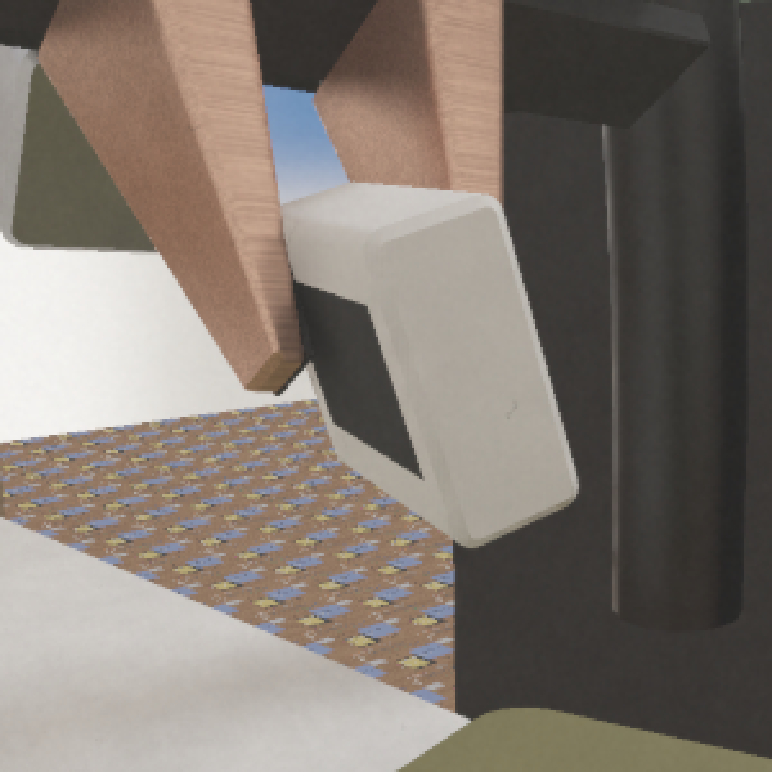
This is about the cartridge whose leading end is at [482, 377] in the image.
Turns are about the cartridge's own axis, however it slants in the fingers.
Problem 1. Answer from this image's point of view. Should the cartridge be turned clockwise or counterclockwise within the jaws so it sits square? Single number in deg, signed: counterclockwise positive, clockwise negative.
-23
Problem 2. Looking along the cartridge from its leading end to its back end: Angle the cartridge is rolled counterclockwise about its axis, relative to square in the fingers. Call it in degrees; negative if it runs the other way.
23
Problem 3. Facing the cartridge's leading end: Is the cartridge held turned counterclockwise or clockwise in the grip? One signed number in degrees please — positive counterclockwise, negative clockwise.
23
